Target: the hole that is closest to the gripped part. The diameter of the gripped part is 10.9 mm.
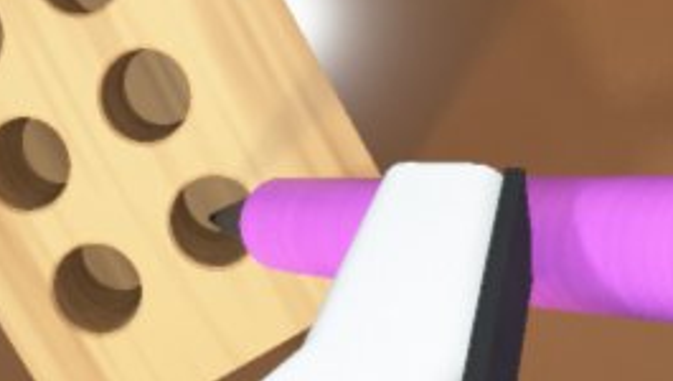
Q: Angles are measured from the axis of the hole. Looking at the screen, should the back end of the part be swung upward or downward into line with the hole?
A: downward

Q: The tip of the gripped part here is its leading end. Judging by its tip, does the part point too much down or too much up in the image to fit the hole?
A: down

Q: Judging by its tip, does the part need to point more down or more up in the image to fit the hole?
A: up

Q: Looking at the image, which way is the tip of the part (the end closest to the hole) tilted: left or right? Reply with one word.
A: left

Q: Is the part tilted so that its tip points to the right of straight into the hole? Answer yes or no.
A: no

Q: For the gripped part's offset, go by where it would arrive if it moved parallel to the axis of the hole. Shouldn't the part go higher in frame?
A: No

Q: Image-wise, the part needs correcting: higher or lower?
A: Lower
